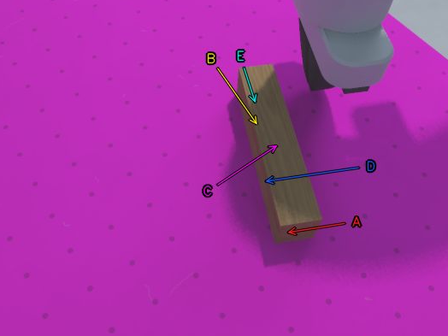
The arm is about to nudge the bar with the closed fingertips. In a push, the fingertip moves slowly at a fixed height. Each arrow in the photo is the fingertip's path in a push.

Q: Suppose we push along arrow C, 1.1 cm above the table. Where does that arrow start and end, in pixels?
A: From (217, 184) to (276, 145)

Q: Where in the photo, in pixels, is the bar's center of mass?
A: (273, 147)

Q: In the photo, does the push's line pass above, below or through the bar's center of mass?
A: Through it

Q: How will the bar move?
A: It slides along with almost no turn.
